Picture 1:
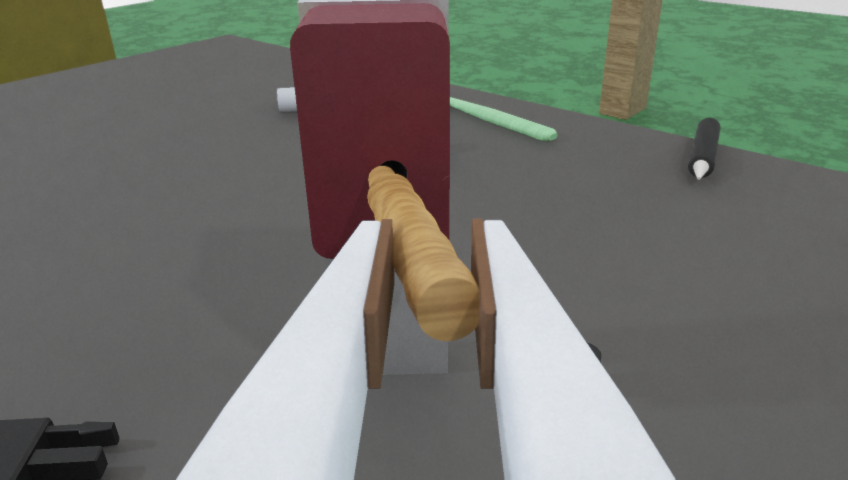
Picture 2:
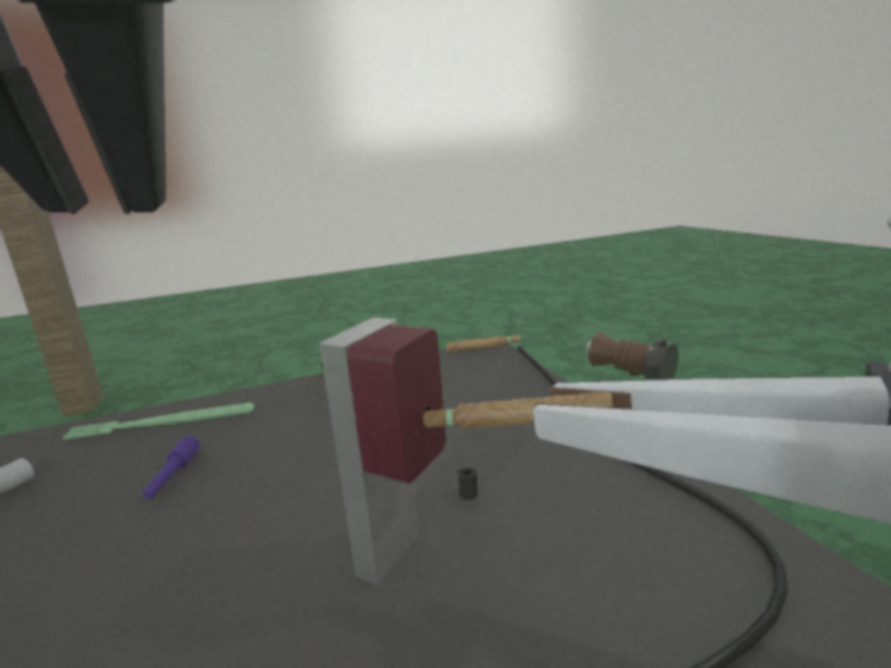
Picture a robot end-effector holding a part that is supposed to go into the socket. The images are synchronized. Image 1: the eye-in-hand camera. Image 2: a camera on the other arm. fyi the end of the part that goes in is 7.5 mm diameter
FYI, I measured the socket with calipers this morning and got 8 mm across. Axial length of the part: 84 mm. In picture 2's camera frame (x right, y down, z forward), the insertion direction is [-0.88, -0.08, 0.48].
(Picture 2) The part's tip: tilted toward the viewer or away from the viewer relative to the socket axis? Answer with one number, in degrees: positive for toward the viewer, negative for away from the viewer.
3

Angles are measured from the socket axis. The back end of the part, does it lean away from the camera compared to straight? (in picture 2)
Yes

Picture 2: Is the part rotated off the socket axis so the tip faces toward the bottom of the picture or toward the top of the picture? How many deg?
14° down

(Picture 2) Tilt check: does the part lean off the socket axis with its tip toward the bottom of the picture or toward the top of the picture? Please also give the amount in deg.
14° down

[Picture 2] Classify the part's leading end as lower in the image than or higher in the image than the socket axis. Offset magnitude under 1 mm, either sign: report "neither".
Lower

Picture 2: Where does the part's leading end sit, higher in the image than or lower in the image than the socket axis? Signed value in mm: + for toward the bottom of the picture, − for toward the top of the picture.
2.1

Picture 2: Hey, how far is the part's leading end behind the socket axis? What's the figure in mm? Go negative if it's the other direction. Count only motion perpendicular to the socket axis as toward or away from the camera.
-1.9

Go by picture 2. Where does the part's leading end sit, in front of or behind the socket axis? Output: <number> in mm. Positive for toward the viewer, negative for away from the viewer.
1.9
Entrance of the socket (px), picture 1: [392, 174]
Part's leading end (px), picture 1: [382, 179]
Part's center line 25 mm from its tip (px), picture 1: [395, 204]
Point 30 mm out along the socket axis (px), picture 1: [389, 227]
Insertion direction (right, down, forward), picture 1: [-0.02, -0.49, 0.87]
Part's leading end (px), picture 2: [426, 419]
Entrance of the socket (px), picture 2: [427, 414]
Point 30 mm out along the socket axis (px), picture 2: [485, 425]
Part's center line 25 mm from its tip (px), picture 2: [476, 415]
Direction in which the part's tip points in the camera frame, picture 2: [-0.92, 0.14, 0.38]
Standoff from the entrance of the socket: 1.0 mm
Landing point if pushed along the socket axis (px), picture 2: [424, 418]
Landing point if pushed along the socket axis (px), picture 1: [382, 177]
